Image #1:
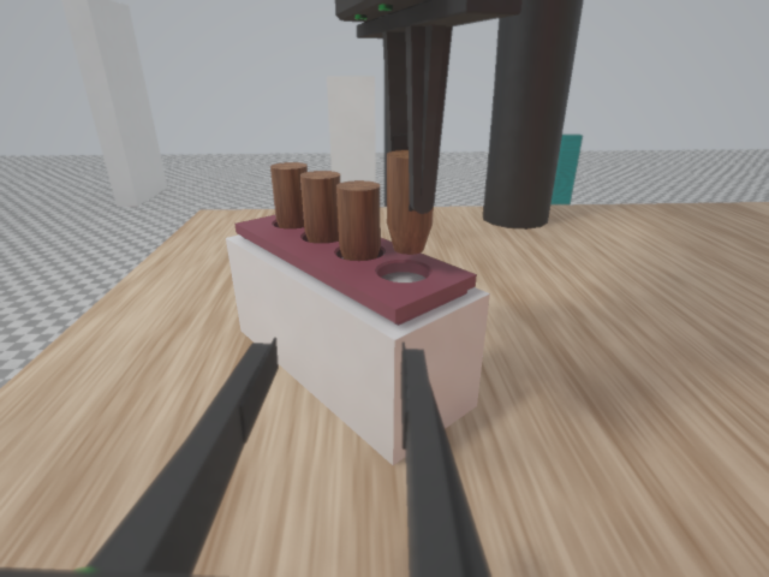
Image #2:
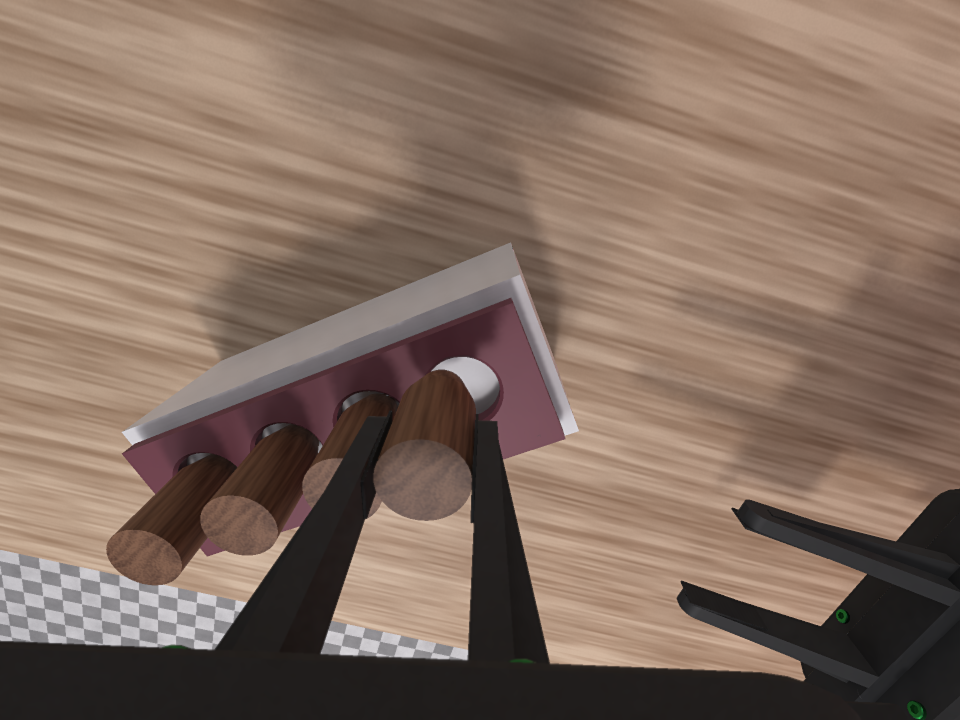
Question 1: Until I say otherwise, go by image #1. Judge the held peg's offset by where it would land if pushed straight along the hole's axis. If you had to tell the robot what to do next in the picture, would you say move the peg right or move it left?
I'd say move it left.
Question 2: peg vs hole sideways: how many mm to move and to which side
2.4 mm, left
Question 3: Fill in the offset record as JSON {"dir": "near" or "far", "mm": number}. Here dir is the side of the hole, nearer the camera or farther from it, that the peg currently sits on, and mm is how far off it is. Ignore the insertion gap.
{"dir": "far", "mm": 7.1}
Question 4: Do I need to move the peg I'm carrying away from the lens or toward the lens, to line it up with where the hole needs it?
I need to move it toward the lens.
